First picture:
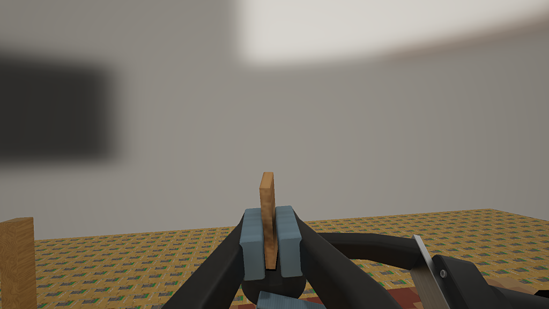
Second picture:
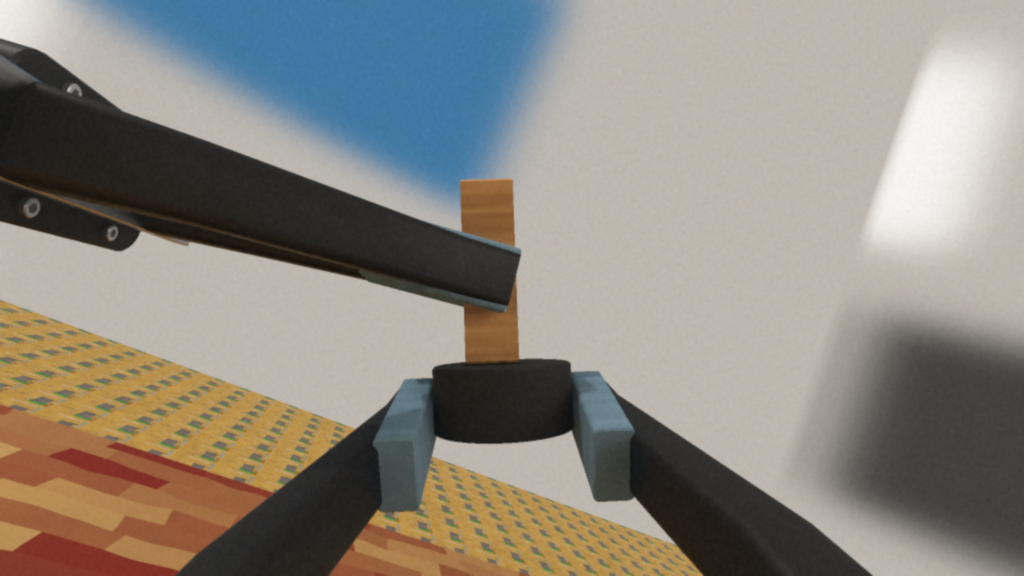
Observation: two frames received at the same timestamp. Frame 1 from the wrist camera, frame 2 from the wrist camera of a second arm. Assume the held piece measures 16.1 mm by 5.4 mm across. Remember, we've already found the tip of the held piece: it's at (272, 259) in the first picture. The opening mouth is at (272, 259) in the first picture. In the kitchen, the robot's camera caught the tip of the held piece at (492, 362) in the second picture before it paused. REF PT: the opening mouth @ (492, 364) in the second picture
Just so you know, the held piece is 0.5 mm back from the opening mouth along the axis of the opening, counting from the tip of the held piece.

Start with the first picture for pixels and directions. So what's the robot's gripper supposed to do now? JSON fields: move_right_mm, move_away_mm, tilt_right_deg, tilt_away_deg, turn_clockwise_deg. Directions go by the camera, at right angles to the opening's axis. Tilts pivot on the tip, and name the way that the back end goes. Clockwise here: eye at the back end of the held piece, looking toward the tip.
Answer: {"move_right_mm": 0.2, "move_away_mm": 0.0, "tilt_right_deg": 0, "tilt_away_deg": 0, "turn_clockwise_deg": 0}
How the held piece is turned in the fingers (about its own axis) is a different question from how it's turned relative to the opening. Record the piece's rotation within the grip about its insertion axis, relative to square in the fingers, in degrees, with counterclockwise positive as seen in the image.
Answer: -9°
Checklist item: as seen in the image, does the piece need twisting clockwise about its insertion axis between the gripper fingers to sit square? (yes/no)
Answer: No
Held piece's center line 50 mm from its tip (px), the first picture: (267, 188)
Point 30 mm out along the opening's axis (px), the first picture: (269, 219)
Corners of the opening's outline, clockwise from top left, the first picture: (269, 249), (278, 249), (276, 271), (265, 270)
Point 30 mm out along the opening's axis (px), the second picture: (488, 265)
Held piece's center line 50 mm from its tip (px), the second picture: (487, 199)
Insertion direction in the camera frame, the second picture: [0.04, 1.00, -0.07]
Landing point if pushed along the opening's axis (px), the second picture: (492, 364)
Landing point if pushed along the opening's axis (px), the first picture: (272, 259)
